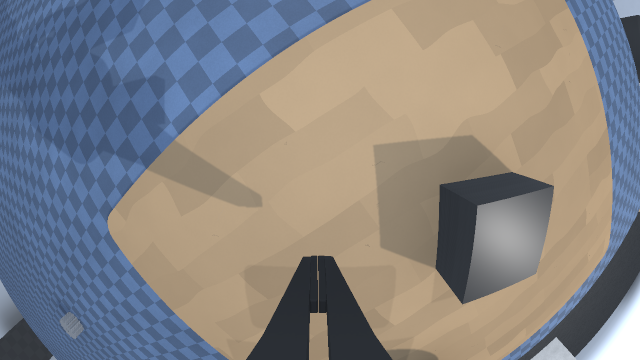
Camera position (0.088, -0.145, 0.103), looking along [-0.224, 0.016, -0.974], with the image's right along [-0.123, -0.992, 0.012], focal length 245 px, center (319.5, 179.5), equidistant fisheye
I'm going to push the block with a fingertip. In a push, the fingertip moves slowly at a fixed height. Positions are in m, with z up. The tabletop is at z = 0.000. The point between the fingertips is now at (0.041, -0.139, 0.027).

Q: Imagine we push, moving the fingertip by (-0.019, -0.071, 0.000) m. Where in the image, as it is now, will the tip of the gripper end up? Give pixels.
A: (480, 267)

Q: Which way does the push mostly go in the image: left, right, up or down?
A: right

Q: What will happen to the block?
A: It slides, and turns counterclockwise by about 15° (seen from above).
